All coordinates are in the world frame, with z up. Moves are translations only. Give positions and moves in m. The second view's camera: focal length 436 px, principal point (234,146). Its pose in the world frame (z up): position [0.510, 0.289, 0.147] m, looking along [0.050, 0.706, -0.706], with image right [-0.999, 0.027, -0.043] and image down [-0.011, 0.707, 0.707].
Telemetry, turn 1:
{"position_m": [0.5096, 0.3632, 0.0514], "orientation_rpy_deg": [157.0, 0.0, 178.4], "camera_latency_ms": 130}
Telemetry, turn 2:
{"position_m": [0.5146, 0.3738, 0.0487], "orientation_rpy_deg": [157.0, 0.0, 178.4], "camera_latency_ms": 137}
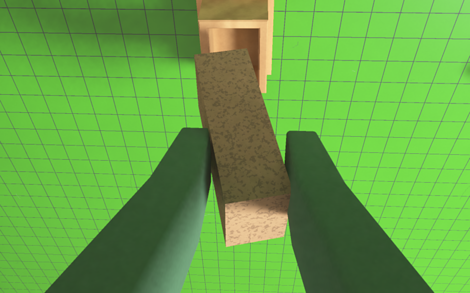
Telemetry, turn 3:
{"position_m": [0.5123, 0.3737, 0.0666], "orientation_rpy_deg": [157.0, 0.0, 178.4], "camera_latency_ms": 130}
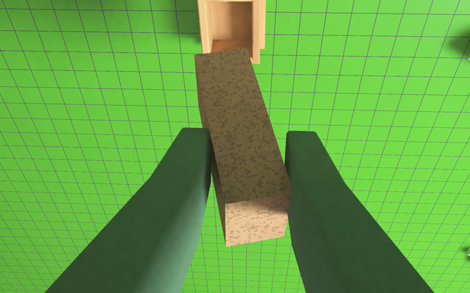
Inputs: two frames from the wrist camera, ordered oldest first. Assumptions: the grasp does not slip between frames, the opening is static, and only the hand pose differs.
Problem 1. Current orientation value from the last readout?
[157.0, 0.0, 178.4]
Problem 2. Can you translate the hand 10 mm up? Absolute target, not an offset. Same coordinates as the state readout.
[0.5123, 0.3737, 0.0766]
